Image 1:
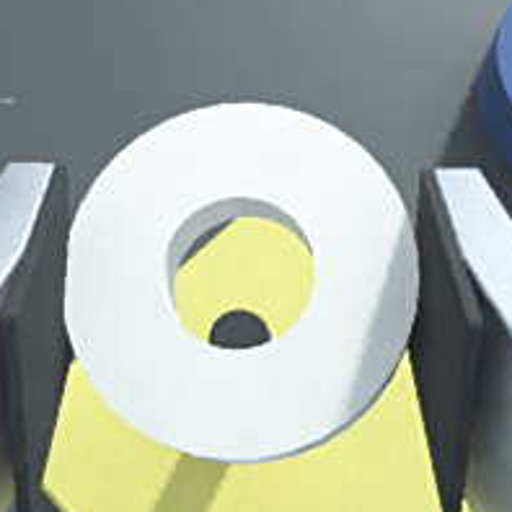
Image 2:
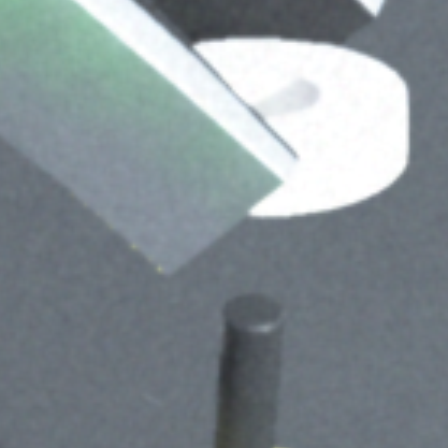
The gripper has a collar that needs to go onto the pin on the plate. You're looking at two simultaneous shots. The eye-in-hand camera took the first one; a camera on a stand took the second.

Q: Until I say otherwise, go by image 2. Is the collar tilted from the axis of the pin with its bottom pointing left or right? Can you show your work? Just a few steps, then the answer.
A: Bottom at (260, 155)
10 mm back along its center line: (259, 84)
If it were straight, that would be at (264, 90)
The difference has a component of 5.6 px left
At about 7.74 px/mm, that's 5.6 / 7.74 = 0.7 mm
Its upper end leans asin(0.7 / 10) = 4° that way, so its bottom points right
Final answer: Right

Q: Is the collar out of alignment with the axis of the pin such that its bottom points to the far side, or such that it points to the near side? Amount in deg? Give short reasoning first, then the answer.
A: If it were straight, the collar would be seen about 56° from end-on
It's seen about 67° from end-on
Its upper end leans 67 - 56 = 11° to the far side, so its bottom points to the near side
Final answer: Near side, 11 deg

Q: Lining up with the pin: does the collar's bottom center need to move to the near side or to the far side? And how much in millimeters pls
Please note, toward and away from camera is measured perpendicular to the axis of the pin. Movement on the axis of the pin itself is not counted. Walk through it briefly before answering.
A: Image 2: bottom at (260, 155), pin at (254, 309)
Image 1: bottom at (246, 287), pin at (240, 339)
Let g be the gap along the axis, d the offset away from image 2's camera, and s the offset to the right in image 2
s ≈ -0.7 mm
In image 2 it looks 20.3 mm out along the axis: 0.81 g + 0.59 d = 20.3
In image 1 it looks -0.4 mm across the axis (right is positive): -0.92 d - 0.39 s = -0.4
Solving: g = 24.5 mm, d = 0.7 mm
Final answer: Near side, 0.7 mm

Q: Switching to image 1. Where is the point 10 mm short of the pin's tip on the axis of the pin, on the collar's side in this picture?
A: (244, 317)

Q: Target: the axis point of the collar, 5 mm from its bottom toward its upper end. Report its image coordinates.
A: (241, 278)

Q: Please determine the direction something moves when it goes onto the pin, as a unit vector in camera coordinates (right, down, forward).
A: [-0.07, 0.46, 0.89]

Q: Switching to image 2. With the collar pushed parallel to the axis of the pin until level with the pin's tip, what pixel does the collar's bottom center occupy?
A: (249, 306)

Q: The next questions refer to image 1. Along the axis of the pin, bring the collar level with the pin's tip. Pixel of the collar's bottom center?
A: (235, 345)

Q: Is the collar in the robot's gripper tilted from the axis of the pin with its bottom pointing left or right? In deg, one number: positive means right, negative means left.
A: 8

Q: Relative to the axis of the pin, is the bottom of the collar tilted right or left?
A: Right
